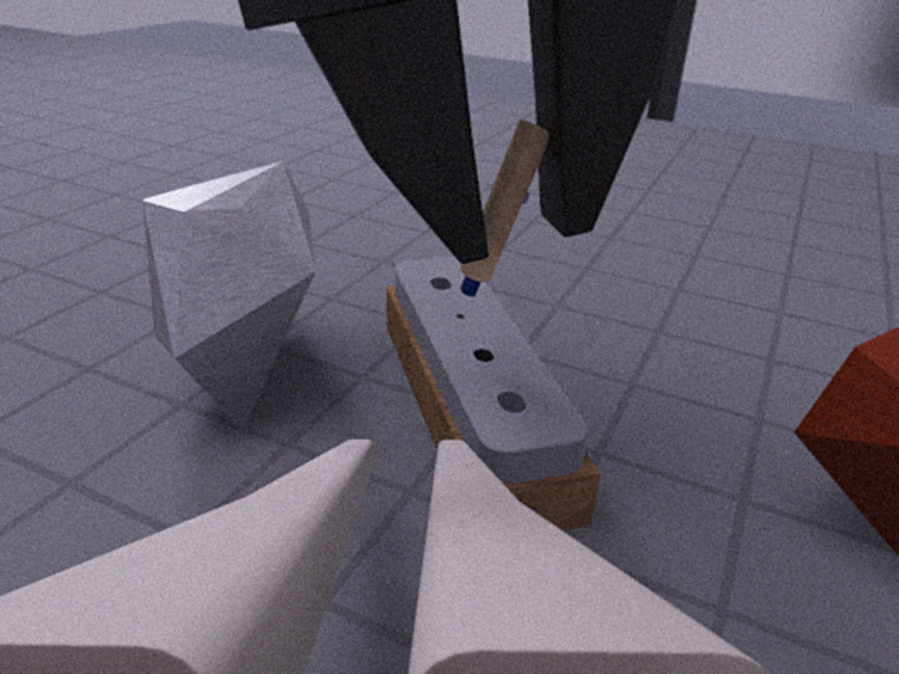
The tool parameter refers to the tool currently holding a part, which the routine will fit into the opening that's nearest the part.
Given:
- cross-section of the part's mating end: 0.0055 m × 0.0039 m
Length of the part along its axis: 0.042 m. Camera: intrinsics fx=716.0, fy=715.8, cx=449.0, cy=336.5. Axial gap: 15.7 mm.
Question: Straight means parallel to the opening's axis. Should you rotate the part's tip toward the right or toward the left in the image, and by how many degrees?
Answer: Toward the right, 18°

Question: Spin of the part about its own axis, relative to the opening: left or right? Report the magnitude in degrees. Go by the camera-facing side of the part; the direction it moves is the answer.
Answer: Hard to tell from this view: somewhere between 37° left and 9° left. A closer look or another angle would help.

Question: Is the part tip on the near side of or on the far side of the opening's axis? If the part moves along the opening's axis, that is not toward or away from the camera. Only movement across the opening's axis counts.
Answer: Far side

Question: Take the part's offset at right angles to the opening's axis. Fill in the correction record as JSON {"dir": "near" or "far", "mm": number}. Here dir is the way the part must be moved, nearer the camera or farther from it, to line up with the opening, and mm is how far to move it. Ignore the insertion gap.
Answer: {"dir": "near", "mm": 3.7}

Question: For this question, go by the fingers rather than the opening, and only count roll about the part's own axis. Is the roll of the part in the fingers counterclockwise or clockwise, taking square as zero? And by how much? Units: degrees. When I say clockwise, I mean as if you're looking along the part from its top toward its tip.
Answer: Can't tell exactly from this view: probably between 17° clockwise and 12° counterclockwise. I'd look again from closer, or from another side.

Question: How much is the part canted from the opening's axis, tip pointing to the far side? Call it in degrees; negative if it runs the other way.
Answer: -7

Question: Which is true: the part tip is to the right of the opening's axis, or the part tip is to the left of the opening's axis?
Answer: Left

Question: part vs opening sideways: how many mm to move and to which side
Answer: 5.0 mm, right

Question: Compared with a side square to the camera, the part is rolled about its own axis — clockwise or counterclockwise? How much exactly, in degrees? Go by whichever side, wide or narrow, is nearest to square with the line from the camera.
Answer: Unclear from this view: somewhere between 9° counterclockwise and 37° counterclockwise. I'd look again from closer, or from another side.

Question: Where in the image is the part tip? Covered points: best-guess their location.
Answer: (467, 292)

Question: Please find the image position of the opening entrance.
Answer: (483, 355)

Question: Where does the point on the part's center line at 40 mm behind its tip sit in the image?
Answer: (531, 136)

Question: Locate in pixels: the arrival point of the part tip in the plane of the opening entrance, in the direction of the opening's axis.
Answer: (464, 346)

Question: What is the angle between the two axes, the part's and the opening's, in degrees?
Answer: 19°
